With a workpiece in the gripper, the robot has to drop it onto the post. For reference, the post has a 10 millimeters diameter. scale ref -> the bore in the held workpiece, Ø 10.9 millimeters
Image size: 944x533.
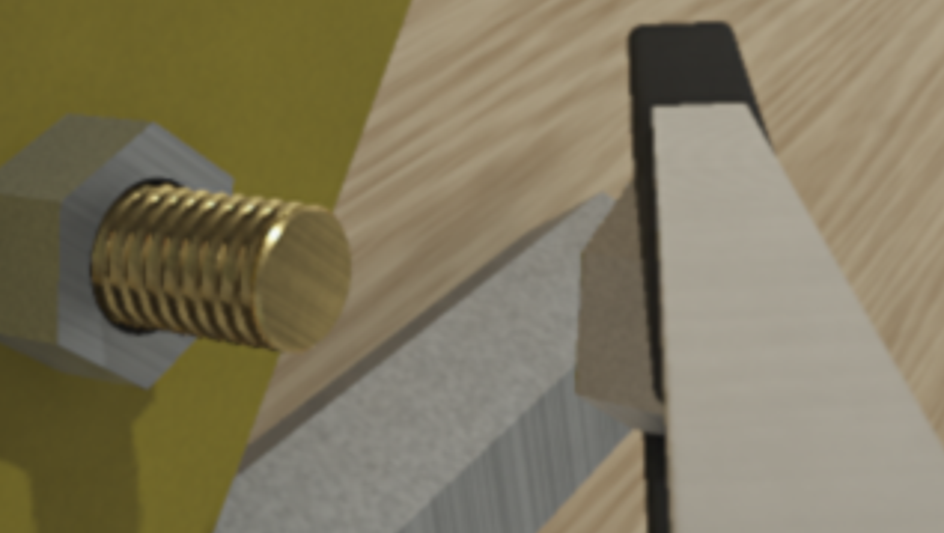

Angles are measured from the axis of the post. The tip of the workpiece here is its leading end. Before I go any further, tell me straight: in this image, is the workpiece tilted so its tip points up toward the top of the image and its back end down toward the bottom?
Yes
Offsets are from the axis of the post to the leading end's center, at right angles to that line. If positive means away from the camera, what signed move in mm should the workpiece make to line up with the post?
-12 mm
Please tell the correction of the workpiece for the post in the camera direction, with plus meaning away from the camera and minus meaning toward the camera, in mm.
-12 mm
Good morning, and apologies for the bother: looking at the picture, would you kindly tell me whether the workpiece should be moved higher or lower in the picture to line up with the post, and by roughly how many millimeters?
Lower, by 2 mm
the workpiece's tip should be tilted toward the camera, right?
no
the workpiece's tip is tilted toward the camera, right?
yes
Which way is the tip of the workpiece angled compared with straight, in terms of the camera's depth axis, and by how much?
Toward the camera, 2°
